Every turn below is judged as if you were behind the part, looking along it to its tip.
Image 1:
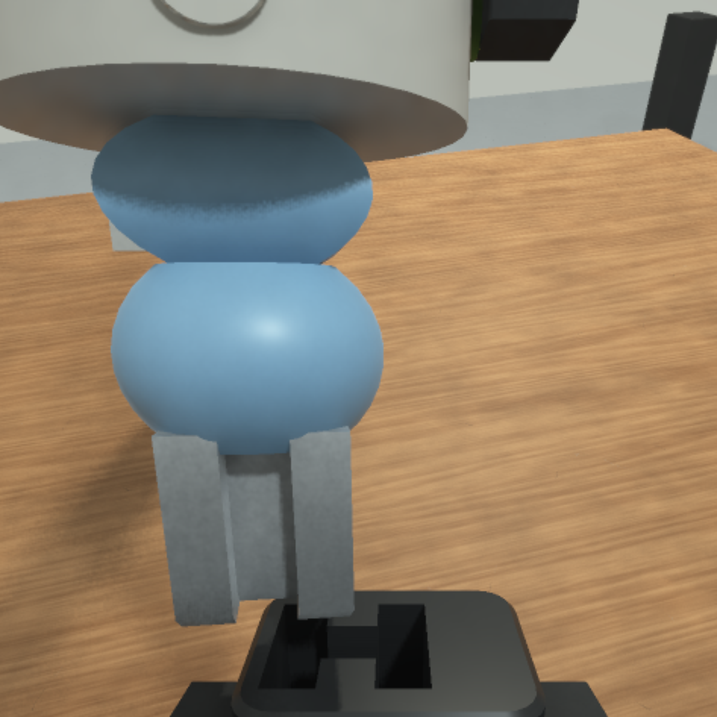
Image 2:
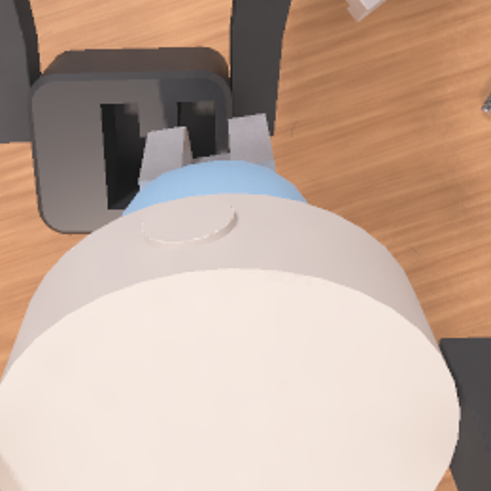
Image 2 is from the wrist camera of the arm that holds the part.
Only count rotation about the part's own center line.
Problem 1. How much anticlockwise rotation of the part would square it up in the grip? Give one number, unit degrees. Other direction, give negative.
-8
